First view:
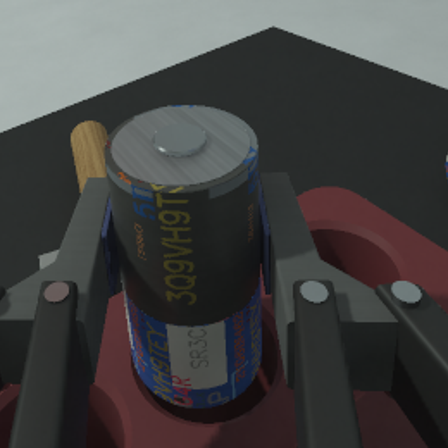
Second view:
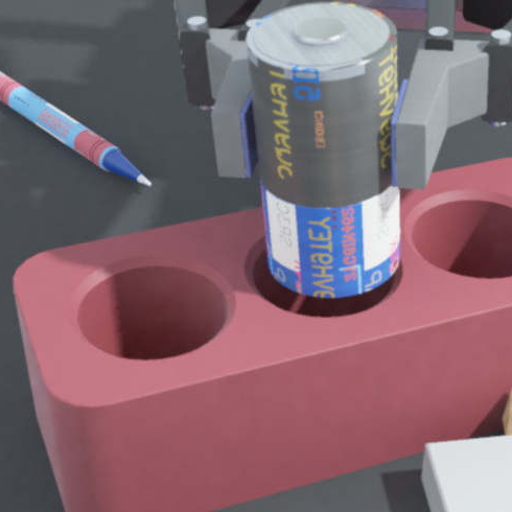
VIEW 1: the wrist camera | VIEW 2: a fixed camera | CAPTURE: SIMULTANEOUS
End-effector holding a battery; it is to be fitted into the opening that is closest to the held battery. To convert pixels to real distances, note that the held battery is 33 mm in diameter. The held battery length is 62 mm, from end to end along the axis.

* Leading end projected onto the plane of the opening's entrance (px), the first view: [197, 351]
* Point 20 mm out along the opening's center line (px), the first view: [196, 289]
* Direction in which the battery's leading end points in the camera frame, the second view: [0.03, 0.78, 0.63]
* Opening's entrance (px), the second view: [323, 266]

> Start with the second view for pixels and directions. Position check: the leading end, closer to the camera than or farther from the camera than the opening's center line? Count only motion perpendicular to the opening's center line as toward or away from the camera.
Farther

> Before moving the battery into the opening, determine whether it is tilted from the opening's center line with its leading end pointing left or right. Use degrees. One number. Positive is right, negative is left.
4
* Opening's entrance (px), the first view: [206, 347]
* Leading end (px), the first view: [195, 344]
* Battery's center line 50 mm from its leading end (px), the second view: [323, 78]
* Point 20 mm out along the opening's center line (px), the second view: [325, 200]
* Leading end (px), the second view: [334, 257]

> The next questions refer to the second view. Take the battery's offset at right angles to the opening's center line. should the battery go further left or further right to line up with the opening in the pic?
further left
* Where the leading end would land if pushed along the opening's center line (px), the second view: [333, 265]
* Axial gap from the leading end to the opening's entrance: 2.4 mm
